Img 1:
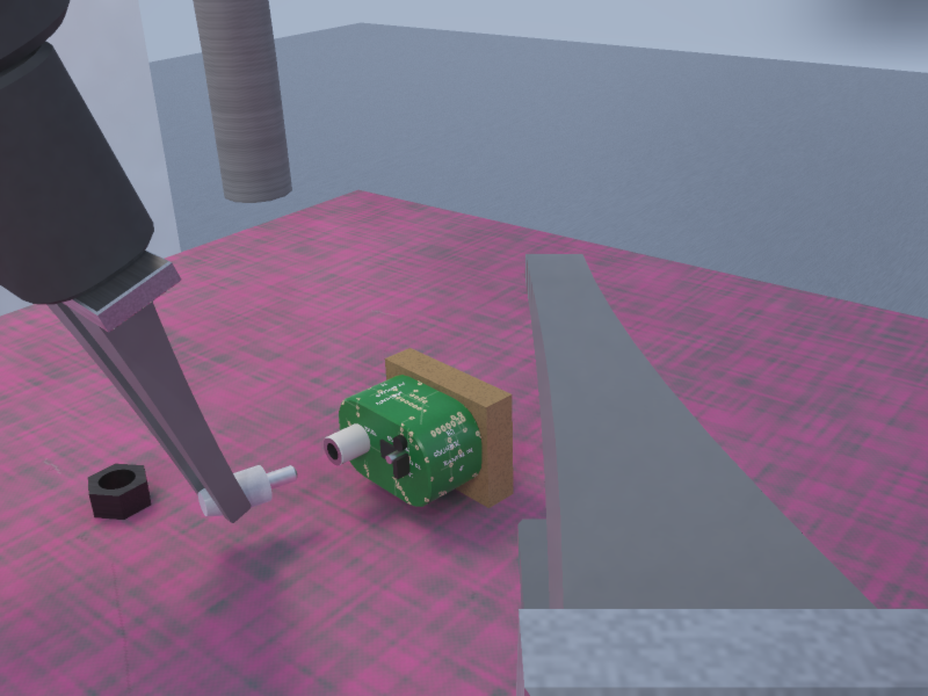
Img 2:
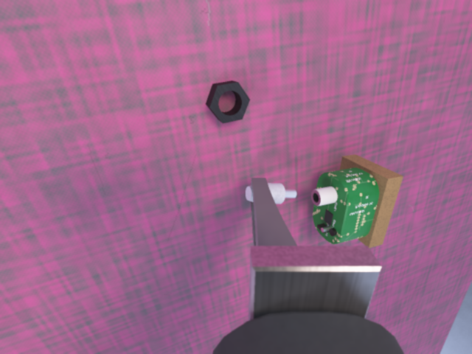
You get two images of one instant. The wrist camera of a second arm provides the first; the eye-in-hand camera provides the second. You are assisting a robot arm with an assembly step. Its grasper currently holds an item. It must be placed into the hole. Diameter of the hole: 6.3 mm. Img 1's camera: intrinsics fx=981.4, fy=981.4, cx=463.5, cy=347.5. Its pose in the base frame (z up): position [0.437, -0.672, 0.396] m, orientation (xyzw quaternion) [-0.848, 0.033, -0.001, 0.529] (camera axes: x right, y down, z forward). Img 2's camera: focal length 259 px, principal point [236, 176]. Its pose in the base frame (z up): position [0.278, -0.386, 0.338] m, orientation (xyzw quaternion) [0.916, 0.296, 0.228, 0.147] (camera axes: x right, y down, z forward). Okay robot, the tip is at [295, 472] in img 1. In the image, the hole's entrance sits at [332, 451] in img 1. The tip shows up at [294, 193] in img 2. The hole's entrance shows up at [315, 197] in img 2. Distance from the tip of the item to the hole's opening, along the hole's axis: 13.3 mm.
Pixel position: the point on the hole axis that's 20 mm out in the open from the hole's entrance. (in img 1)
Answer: [283, 475]
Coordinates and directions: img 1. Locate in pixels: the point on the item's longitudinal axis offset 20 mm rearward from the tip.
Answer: [238, 492]
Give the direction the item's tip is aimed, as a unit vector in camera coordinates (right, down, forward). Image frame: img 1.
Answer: [0.84, -0.26, 0.47]
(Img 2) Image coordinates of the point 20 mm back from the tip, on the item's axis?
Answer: [266, 193]
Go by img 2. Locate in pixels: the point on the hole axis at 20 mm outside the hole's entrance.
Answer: [287, 203]
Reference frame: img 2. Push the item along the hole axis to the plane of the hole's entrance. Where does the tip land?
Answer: [313, 190]
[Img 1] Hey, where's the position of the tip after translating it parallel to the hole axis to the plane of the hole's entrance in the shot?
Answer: [327, 456]
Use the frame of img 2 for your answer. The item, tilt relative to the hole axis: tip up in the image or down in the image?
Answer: Down
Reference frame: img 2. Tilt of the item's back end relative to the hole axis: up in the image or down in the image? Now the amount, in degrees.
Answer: 9 deg up
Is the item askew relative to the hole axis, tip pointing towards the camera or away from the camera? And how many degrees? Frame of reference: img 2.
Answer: 6 deg away
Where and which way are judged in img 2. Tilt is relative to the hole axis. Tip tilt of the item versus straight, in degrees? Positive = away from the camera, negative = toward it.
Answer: +6°
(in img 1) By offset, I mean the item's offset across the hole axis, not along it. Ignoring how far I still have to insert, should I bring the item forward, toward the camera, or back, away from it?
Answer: I should bring it forward.
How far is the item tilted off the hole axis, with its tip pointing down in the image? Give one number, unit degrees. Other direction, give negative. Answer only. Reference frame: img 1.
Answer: 7
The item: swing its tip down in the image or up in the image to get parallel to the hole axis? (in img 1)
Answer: Up
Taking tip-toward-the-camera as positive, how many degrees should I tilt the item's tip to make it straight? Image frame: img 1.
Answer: -9 degrees
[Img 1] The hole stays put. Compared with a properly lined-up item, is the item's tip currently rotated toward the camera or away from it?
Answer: The tip is rotated 9° toward the camera.
